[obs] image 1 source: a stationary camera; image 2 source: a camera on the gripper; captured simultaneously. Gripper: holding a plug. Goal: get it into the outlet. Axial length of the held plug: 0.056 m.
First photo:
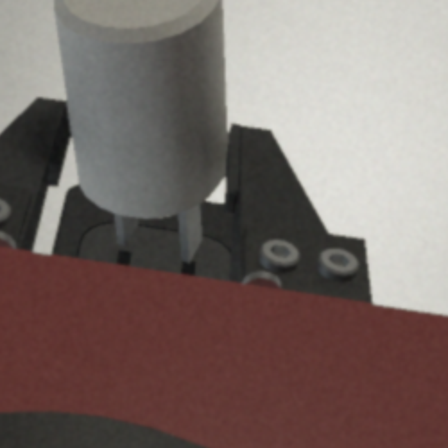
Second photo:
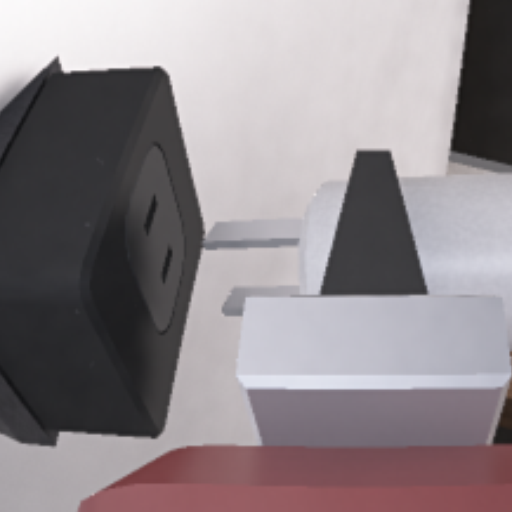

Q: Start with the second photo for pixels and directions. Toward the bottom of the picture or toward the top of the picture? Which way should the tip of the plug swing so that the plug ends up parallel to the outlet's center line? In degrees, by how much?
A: 3 degrees up

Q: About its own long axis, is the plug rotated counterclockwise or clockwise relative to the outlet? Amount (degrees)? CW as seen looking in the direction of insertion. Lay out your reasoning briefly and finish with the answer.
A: Across its tip, its midline runs from (207, 231) to (228, 304)
Matched to the outlet, that would run from (203, 240) to (231, 295)
So it's rolled about 18° clockwise
So: 18 degrees clockwise

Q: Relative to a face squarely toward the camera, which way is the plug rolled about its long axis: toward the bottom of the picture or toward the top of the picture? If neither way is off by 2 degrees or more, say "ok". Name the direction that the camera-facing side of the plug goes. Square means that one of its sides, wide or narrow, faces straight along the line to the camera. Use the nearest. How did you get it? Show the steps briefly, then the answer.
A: Across its tip, its midline runs from (207, 231) to (228, 304)
Square to the camera, that would run from (216, 225) to (219, 312)
So it's rolled about 32° toward the bottom of the picture
So: down

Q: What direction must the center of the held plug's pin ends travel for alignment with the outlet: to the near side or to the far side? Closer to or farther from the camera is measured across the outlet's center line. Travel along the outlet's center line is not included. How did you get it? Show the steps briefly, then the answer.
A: The second photo: tip at (217, 269), outlet at (159, 240)
The first photo: tip at (159, 243), outlet at (155, 268)
Let g be the gap along the axis, d the offset away from the second photo's camera, and s the offset downward in the second photo
s ≈ 4.7 mm
In the second photo it looks 9.7 mm out along the axis: 0.95 g + 0.3 d - 0.01 s = 9.7
In the first photo it looks 0.1 mm across the axis (right is positive): 0.75 d + 0.66 s = 0.1
Solving: g = 11.5 mm, d = -4.0 mm
So: far side

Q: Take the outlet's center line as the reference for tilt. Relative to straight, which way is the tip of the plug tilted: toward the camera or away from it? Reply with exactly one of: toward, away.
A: away

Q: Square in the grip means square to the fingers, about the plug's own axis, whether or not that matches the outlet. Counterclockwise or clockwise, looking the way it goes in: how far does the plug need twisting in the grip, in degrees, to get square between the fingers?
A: counterclockwise, 17 degrees

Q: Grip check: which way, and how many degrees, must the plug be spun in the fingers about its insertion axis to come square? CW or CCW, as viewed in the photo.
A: CCW 17°
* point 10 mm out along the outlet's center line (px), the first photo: (161, 228)
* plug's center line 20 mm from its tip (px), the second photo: (335, 266)
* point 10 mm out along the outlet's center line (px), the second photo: (215, 241)
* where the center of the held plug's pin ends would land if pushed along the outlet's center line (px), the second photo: (151, 268)
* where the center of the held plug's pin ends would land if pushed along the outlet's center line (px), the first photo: (153, 289)

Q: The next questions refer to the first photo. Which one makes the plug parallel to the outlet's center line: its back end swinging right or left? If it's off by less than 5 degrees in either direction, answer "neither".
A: right

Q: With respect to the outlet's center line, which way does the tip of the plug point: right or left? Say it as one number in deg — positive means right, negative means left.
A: 10
